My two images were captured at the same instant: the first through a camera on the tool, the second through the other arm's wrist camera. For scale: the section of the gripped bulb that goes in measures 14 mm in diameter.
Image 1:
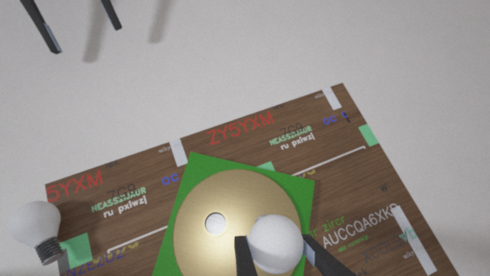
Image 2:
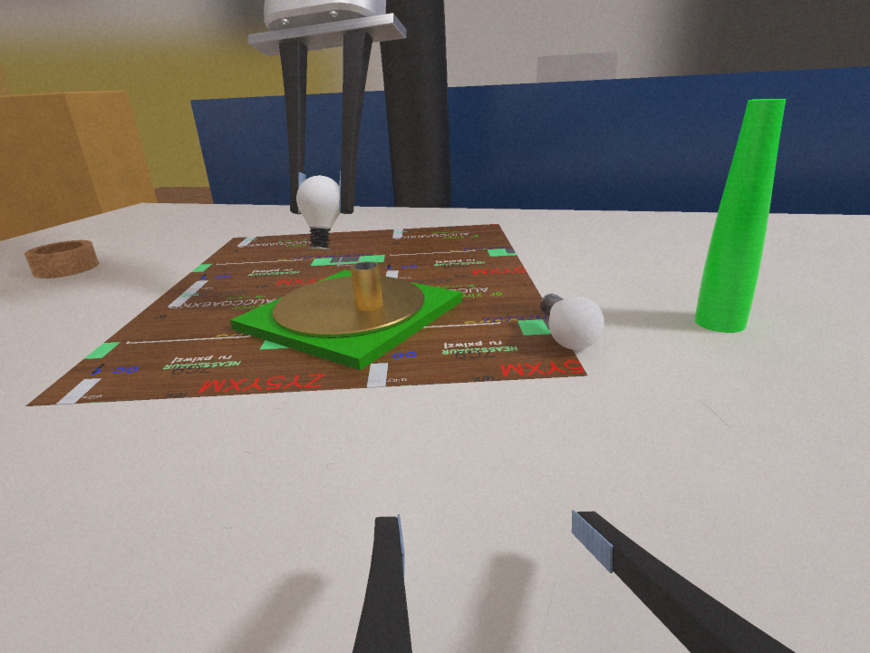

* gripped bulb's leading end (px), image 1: [264, 224]
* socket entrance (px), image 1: [215, 223]
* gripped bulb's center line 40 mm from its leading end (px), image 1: [279, 249]
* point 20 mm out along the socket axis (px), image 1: [214, 221]
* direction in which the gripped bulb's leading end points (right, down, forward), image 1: [-0.11, 0.01, 0.99]
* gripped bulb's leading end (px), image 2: [319, 249]
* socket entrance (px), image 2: [364, 265]
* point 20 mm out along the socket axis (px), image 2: [361, 234]
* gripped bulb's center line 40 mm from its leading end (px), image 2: [320, 186]
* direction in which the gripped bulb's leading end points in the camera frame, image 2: [-0.04, 1.00, 0.09]
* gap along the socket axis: 8.2 mm
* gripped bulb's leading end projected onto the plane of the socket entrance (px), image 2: [321, 261]
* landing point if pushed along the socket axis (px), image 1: [262, 225]
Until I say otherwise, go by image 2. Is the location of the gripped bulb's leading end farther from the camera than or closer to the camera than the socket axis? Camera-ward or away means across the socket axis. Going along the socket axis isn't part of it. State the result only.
farther
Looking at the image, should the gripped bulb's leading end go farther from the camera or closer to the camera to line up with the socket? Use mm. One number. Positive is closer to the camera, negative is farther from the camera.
18.5
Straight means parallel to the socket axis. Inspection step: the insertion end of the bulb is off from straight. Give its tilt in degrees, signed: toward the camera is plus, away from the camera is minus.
19°
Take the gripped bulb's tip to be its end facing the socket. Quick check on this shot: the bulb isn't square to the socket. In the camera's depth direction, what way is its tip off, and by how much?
Toward the camera, 19°
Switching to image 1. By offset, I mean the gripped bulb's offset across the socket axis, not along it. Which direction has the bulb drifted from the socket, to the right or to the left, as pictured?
It has drifted to the right.
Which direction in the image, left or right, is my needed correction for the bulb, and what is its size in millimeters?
Left, 32.7 mm
